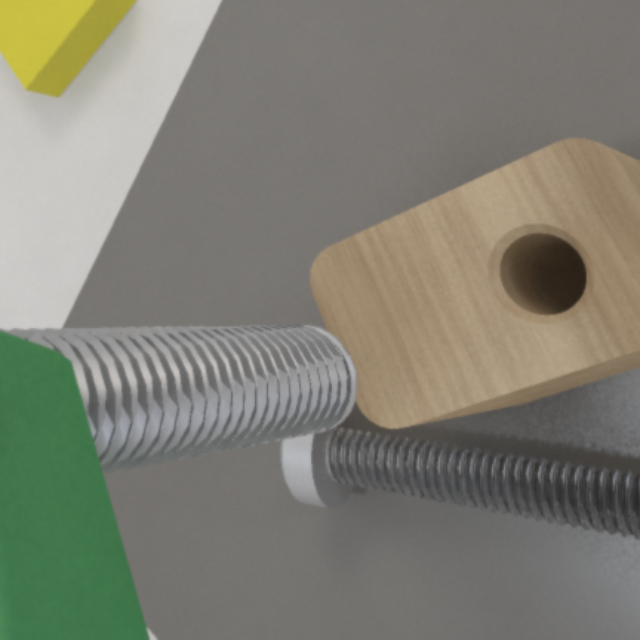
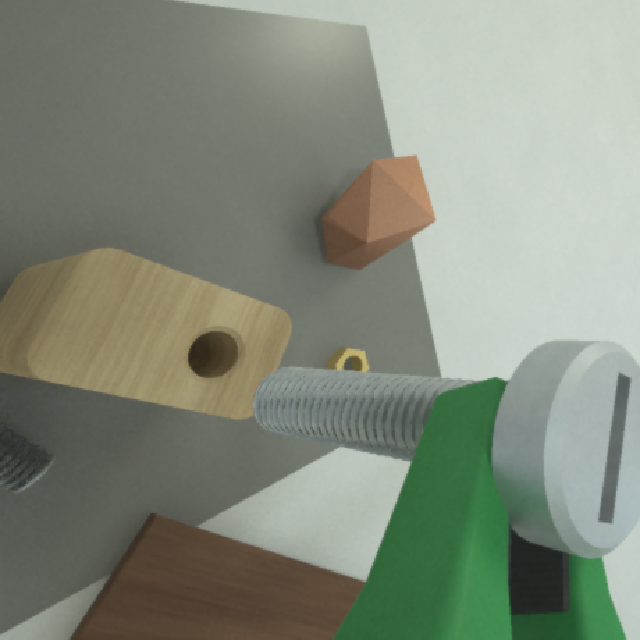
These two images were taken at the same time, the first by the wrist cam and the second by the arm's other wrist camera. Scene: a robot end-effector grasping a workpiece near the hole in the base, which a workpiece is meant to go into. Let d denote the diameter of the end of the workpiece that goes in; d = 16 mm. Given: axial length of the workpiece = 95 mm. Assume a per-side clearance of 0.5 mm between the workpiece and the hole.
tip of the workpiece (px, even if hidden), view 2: (283, 399)
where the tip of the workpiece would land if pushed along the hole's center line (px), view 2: (154, 381)
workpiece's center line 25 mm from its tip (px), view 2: (341, 407)

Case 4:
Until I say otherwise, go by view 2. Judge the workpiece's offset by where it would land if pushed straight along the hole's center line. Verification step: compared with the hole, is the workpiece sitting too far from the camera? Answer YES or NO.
NO
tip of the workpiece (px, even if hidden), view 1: (310, 378)
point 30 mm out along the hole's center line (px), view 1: (488, 268)
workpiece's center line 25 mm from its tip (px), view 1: (219, 386)
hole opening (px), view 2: (216, 354)
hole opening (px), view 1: (539, 273)

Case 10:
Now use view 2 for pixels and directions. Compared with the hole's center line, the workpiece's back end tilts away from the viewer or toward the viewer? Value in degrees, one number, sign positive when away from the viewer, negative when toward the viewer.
0
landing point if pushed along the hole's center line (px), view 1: (501, 359)

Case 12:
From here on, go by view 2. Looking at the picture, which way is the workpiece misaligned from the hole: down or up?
Down

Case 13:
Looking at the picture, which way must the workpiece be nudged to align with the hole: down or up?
Up
